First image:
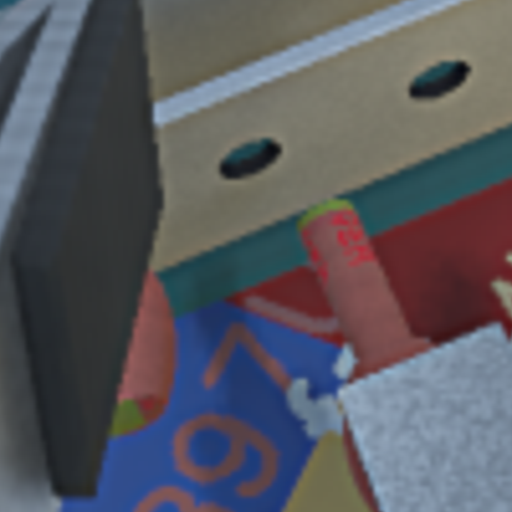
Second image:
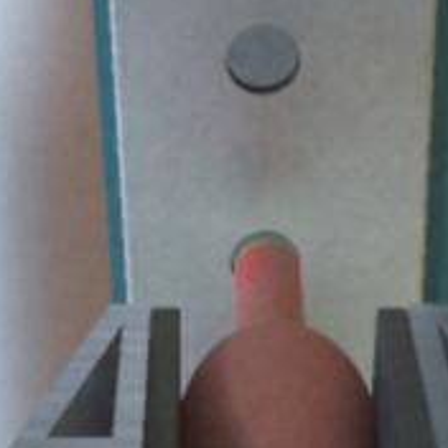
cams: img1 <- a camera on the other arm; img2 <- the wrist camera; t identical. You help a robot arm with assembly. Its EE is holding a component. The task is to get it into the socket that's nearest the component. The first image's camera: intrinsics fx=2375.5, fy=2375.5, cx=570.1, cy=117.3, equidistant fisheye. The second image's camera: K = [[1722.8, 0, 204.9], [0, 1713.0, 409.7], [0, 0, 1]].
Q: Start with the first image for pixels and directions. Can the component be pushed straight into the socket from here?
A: Not yet. Move the component 4.4 mm to the left. Then slide it straight in.
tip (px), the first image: (324, 215)
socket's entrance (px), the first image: (249, 159)
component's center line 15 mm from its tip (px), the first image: (383, 346)
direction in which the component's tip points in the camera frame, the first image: [-0.41, -0.80, 0.44]
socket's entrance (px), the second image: (265, 261)
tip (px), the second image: (267, 265)
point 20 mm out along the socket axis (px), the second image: (272, 373)
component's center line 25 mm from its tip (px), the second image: (276, 421)
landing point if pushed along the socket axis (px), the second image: (264, 220)
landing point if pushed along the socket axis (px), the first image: (290, 141)
